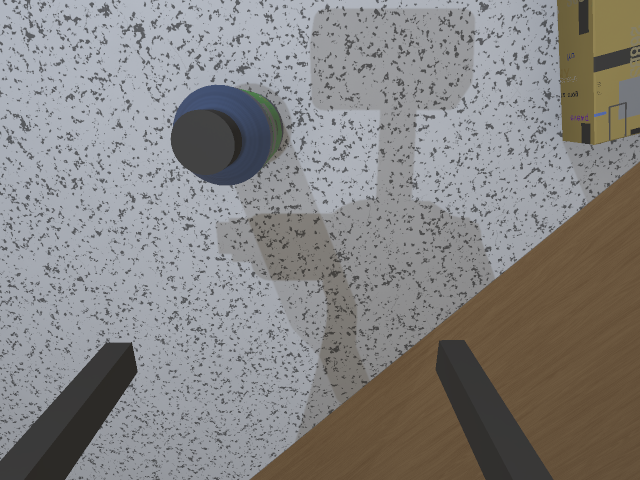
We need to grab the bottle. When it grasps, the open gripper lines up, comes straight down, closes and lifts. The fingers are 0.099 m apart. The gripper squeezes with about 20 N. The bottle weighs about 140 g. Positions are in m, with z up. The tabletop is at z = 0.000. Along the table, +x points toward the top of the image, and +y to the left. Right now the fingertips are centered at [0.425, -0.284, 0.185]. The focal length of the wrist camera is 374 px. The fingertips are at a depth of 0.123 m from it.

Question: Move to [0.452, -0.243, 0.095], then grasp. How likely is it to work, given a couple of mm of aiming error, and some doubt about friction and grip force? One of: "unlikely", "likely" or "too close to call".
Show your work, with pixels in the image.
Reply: Open fingertips: [127, 206] and [315, 206]
Their height above the table: 0.095 m
Way in: clear.
Between the pads: nothing. They close 0.012 m to the side of it.
Answer: unlikely

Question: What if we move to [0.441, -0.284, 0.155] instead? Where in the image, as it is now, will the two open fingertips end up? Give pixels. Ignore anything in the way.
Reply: [163, 272] and [418, 271]

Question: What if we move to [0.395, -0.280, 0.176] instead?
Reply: [148, 409] and [410, 407]

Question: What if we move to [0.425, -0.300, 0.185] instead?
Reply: [184, 356] and [485, 354]

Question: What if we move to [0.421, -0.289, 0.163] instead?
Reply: [176, 329] and [431, 327]

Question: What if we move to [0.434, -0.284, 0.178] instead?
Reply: [141, 319] and [435, 318]

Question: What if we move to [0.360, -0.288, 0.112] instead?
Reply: [220, 371] and [394, 369]

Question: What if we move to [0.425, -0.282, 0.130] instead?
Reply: [184, 283] and [397, 282]

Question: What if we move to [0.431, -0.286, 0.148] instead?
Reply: [178, 287] and [416, 286]
